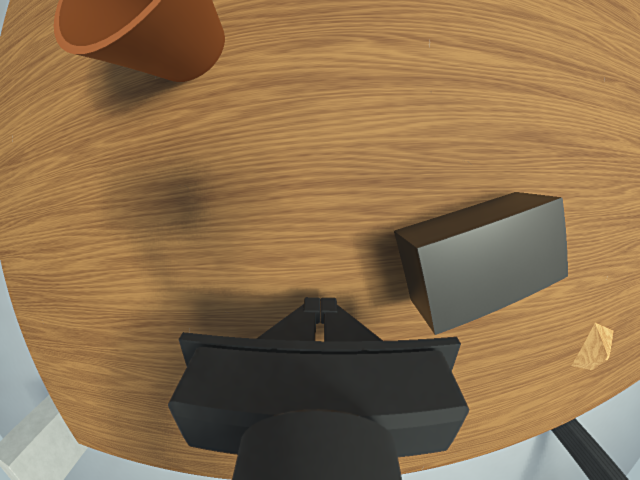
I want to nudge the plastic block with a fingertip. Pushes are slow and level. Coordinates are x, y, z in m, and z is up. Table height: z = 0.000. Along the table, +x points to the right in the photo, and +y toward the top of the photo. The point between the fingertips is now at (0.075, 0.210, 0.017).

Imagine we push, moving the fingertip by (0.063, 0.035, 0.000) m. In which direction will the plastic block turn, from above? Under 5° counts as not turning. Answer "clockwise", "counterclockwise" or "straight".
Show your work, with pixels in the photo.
The push goes from (320, 303) to (436, 240).
In the photo, it goes mostly right.
The center of mass is at (484, 253). Projected to the push's height, it's at (480, 251).
The push's line passes above the center of mass.
Pushing right, above the center of mass, turns it clockwise.
Answer: clockwise
